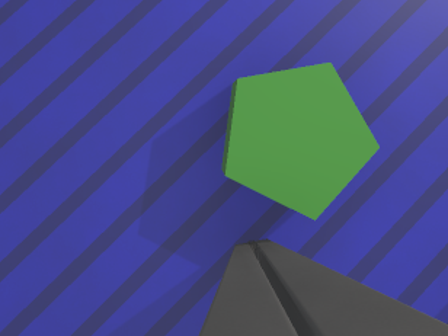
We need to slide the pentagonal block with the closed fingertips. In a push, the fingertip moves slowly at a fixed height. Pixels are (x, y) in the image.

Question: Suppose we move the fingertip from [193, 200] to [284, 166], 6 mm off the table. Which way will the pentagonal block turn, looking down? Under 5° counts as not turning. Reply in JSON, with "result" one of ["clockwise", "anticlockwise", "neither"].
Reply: {"result": "anticlockwise"}
